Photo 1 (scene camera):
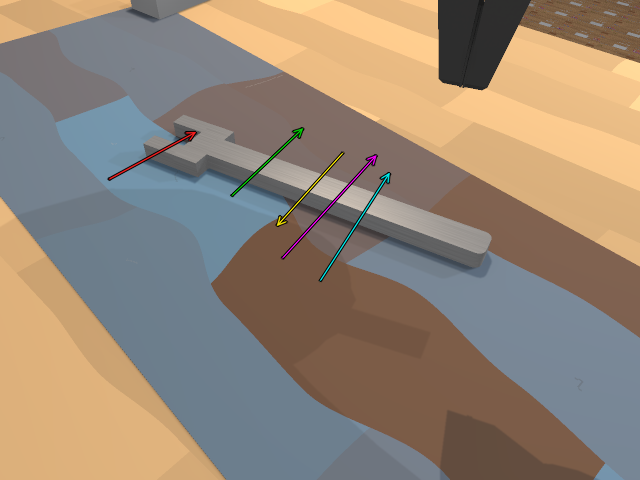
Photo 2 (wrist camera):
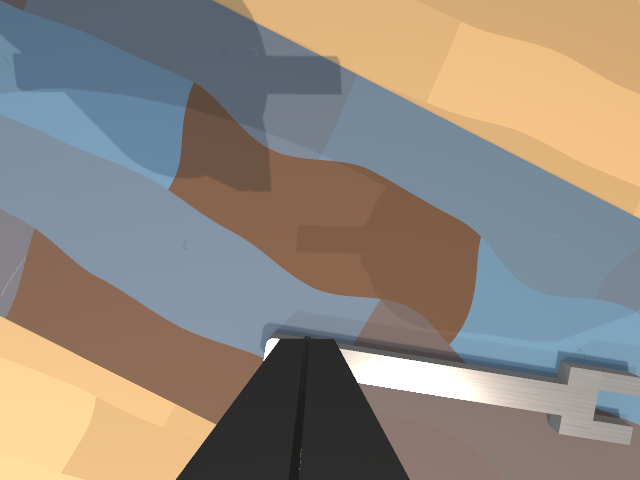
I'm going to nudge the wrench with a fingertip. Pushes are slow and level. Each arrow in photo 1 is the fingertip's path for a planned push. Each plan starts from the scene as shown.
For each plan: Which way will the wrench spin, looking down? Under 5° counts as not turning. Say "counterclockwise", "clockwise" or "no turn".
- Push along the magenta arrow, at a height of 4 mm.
counterclockwise
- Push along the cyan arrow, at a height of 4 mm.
counterclockwise
